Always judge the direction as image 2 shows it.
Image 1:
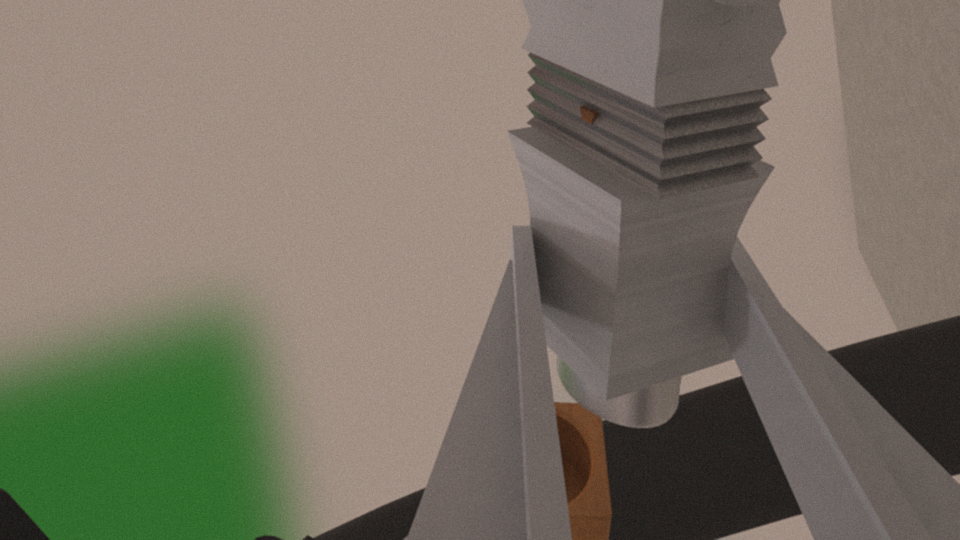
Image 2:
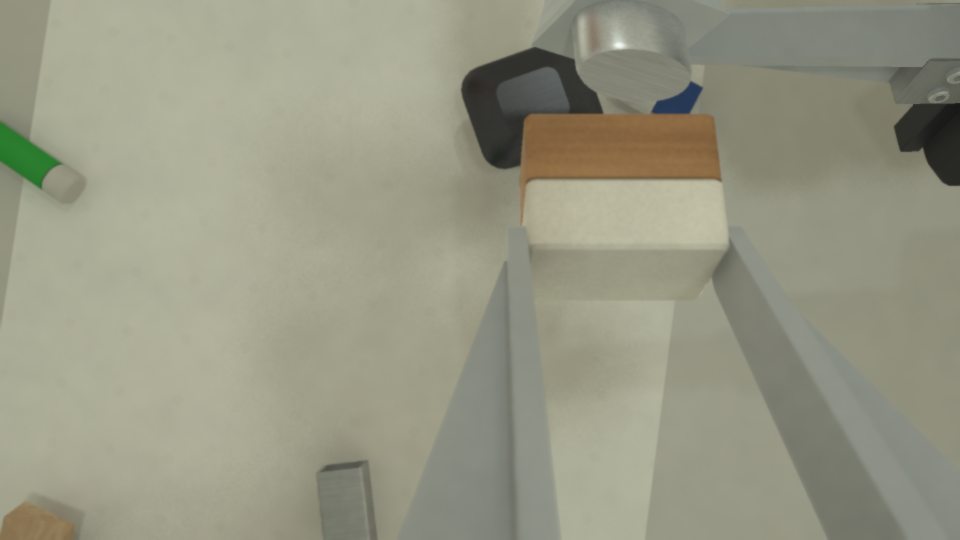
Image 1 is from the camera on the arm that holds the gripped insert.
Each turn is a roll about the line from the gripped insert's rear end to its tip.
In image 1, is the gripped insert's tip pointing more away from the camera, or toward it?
Away
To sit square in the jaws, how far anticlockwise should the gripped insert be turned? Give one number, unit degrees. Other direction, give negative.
27
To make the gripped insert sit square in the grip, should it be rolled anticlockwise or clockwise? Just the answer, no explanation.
Anticlockwise
